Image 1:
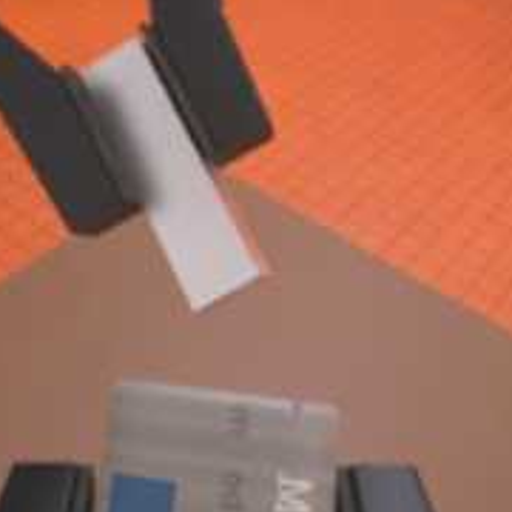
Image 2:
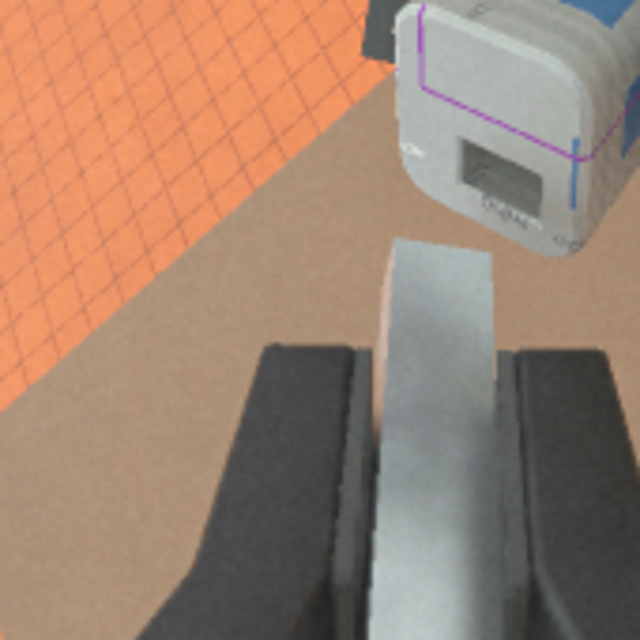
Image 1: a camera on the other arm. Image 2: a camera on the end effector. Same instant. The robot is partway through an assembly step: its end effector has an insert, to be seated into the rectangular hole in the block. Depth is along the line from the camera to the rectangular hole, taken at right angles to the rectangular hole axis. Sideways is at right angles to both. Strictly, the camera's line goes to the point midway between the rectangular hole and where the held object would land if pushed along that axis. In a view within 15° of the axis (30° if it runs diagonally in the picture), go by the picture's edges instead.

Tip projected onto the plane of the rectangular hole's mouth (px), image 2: (498, 191)
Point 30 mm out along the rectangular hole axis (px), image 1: (246, 177)
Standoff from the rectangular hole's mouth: 13.1 mm
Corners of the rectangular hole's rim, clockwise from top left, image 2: (458, 138), (540, 177), (538, 223), (459, 183)

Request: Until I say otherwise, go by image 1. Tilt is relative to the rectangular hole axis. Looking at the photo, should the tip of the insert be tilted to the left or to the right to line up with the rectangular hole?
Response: To the left.

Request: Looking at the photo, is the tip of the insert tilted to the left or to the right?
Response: To the right.
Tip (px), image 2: (436, 266)
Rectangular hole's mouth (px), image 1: (223, 391)
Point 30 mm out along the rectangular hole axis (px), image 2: (340, 370)
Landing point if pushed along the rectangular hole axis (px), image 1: (224, 391)
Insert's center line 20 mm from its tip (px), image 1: (174, 174)

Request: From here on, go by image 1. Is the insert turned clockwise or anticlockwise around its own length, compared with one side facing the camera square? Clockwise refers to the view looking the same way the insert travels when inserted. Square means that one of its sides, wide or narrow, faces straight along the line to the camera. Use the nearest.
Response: Clockwise

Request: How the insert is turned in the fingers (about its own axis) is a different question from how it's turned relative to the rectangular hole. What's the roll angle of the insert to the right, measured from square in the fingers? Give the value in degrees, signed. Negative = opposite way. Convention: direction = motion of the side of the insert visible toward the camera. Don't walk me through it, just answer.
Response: -10.5
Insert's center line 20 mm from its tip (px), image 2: (433, 433)
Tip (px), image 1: (234, 294)

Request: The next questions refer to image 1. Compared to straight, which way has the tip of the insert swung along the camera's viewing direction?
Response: Toward the camera

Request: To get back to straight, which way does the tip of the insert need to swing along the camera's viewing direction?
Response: Away from the camera

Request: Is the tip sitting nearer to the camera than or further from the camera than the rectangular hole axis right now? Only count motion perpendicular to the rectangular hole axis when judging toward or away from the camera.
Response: Further

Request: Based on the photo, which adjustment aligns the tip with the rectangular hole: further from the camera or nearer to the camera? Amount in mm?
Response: 1.7 mm nearer
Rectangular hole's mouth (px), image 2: (498, 180)

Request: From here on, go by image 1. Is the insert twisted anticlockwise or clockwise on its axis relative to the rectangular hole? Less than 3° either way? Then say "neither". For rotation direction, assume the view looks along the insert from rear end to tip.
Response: Clockwise
